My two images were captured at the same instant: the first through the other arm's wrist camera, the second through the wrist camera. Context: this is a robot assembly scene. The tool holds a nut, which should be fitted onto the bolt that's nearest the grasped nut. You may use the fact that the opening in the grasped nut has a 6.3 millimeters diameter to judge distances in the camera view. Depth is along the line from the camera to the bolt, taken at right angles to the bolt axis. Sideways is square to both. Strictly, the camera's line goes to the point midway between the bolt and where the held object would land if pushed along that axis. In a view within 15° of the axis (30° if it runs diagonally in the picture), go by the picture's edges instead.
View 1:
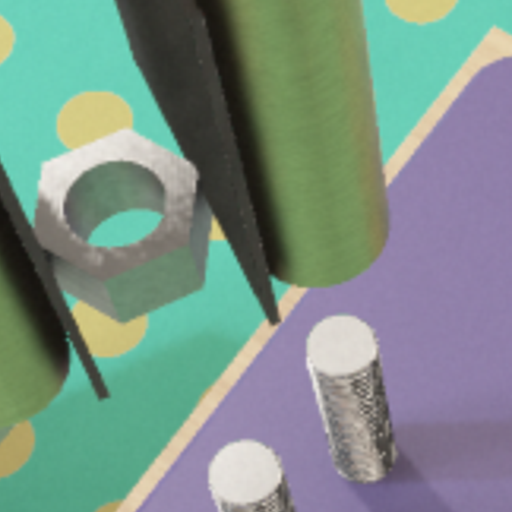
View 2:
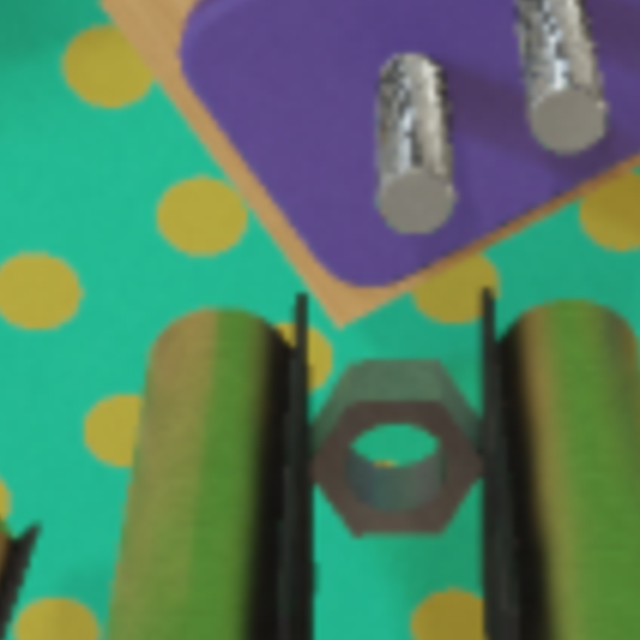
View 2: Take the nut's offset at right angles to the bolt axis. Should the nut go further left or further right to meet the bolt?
right

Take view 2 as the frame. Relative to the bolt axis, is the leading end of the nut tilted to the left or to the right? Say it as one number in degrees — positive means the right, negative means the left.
0.2

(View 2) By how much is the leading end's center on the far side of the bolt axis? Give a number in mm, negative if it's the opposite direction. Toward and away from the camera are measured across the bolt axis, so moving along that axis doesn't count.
-1.7

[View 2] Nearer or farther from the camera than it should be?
nearer

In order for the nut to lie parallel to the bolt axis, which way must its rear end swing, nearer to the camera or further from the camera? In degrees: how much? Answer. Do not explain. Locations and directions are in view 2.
2.4° further
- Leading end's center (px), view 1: [134, 251]
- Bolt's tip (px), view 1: [244, 472]
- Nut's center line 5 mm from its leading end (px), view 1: [115, 204]
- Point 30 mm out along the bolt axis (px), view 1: [171, 267]
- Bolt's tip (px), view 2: [415, 202]
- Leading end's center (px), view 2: [395, 422]
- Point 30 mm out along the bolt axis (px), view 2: [423, 438]
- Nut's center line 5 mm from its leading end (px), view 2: [396, 468]
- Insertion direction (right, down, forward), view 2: [-0.04, -0.34, 0.94]
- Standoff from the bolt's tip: 30.7 mm
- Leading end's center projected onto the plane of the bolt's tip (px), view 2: [392, 183]
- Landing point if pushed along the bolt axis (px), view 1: [216, 463]

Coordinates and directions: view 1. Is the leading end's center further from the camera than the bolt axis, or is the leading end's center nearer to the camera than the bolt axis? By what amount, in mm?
1.5 mm further

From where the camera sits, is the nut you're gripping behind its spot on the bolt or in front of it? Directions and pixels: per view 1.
Behind

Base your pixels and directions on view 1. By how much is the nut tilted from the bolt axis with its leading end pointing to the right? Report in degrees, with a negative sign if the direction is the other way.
0.5
